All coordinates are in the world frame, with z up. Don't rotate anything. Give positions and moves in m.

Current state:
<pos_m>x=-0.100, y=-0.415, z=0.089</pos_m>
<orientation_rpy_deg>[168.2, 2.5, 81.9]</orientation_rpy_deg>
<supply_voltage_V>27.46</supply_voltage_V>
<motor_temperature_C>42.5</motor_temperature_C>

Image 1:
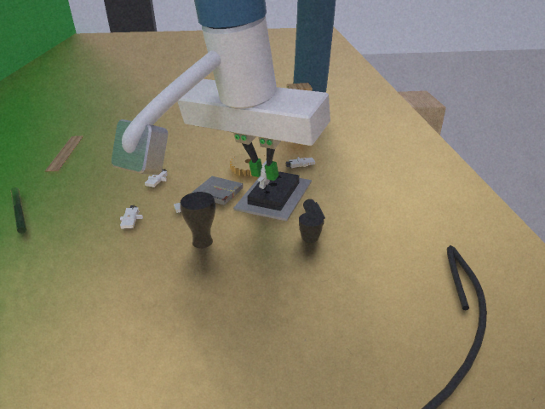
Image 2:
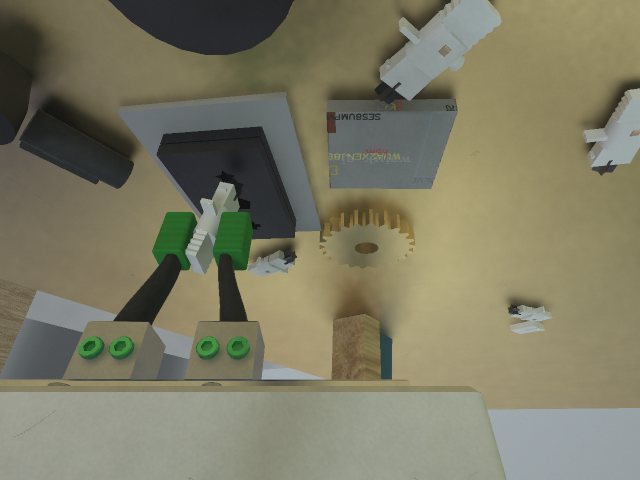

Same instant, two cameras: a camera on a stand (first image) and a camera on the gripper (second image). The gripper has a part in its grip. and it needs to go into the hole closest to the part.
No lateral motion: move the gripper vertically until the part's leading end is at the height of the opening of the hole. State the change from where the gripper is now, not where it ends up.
x=0.000, y=0.000, z=-0.004

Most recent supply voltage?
27.46 V

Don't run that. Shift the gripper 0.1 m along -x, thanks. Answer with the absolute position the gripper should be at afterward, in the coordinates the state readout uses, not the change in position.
x=-0.200, y=-0.415, z=0.089
